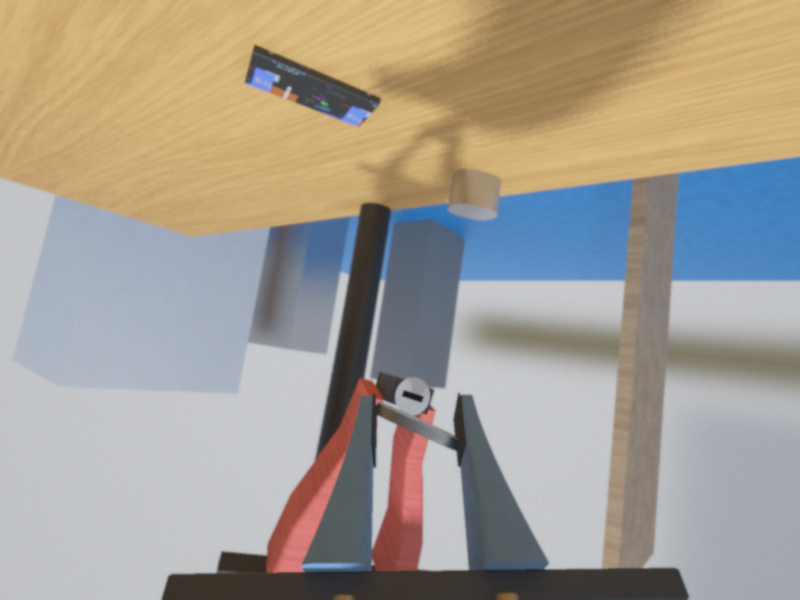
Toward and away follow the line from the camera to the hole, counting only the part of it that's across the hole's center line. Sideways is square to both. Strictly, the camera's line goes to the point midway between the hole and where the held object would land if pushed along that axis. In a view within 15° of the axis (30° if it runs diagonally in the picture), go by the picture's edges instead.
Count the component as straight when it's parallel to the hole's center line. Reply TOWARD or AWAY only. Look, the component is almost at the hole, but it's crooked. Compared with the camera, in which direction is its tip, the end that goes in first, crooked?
AWAY
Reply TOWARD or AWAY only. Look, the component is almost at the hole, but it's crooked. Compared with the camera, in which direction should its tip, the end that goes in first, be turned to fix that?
TOWARD
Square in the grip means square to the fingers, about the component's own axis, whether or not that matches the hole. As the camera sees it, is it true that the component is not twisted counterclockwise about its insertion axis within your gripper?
Yes
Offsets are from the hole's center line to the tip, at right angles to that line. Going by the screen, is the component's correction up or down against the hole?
The correction is up on the screen.
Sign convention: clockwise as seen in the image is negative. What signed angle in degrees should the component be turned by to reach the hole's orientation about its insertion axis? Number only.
6
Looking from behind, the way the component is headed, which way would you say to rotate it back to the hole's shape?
Counterclockwise.
